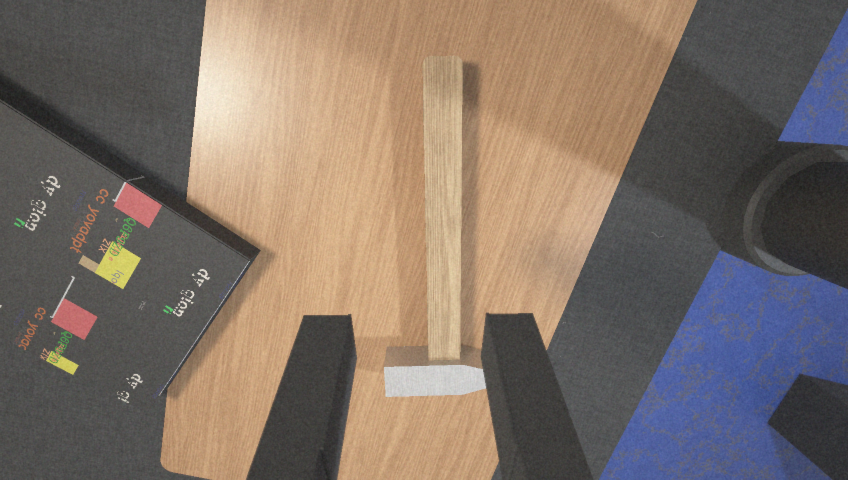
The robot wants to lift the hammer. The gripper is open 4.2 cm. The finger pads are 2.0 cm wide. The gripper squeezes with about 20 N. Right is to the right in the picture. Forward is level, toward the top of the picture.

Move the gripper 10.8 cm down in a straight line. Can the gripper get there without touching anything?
Yes.
